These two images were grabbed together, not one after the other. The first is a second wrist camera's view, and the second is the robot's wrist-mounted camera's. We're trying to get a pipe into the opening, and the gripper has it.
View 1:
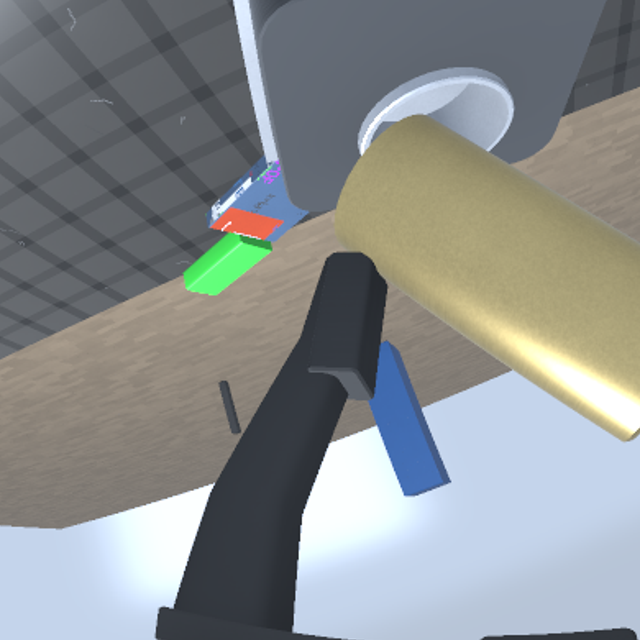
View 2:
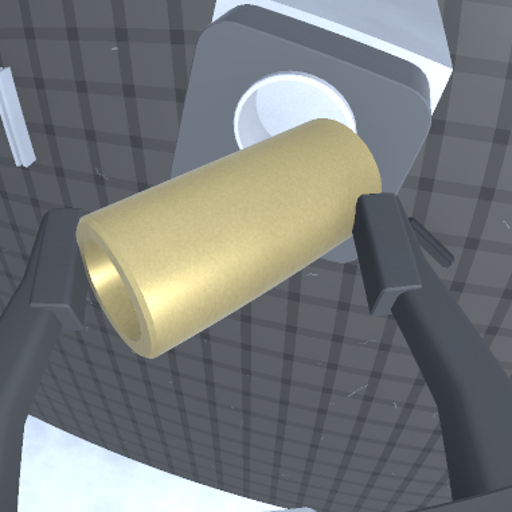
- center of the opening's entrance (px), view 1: (440, 135)
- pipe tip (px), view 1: (390, 184)
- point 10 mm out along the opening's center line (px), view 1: (455, 169)
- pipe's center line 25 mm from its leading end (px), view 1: (485, 247)
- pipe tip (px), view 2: (333, 175)
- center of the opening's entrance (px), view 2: (292, 134)
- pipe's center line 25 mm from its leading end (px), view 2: (267, 211)
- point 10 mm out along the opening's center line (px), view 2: (284, 150)
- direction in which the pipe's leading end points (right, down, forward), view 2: [0.80, -0.34, 0.50]
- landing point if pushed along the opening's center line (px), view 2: (339, 157)
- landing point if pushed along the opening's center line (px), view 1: (376, 146)

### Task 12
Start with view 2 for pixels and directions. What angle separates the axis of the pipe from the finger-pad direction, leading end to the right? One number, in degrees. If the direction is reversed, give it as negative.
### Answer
53

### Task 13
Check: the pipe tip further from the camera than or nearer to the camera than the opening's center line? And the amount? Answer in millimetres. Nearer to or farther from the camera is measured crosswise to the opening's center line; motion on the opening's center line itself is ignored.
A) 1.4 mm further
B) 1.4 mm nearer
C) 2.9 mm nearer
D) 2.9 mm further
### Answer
A

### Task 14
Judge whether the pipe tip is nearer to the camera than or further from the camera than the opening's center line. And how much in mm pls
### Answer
1.4 mm further

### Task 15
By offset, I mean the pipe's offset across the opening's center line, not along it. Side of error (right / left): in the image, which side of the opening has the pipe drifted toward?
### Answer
Right

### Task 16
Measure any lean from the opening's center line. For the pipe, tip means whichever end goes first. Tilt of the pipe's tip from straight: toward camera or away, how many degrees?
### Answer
Toward, 8°

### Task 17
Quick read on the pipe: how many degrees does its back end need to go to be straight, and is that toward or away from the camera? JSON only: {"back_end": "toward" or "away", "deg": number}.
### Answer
{"back_end": "toward", "deg": 8}

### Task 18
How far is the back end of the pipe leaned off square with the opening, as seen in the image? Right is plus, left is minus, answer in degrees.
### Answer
-30°

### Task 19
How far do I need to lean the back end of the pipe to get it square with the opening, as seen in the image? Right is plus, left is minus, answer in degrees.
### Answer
30°
